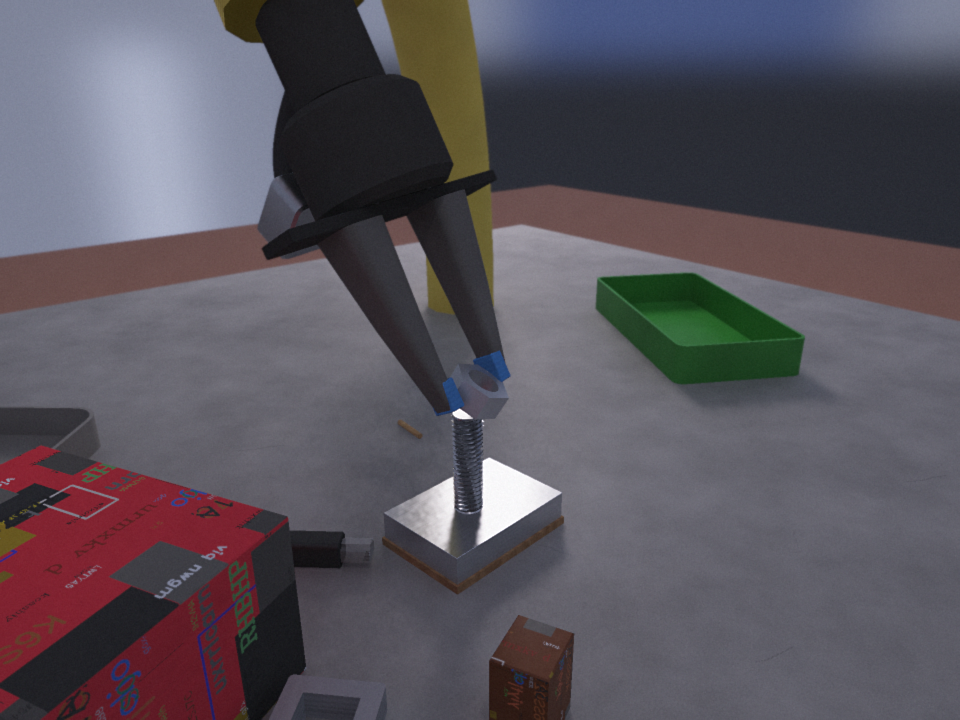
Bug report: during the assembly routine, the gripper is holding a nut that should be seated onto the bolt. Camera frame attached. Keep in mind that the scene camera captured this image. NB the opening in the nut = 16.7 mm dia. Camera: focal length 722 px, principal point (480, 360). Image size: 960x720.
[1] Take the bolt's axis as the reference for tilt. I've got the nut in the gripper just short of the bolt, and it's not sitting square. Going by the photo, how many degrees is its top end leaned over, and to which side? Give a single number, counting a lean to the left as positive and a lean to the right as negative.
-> -30°
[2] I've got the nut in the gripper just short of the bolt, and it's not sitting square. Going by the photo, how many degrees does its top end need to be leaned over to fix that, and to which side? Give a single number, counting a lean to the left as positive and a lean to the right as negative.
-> 30°
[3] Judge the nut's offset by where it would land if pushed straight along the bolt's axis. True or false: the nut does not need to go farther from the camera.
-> False
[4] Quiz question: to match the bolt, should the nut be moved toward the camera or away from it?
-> Away from it
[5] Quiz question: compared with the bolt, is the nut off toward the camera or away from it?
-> Toward it
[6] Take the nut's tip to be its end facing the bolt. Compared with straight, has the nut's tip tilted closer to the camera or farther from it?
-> Farther from the camera.
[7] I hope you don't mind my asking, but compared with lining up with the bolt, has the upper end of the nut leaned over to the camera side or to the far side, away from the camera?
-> Camera side
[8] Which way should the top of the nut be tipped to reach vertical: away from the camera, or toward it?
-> away
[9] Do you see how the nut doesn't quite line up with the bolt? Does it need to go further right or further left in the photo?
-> It needs to go further left.
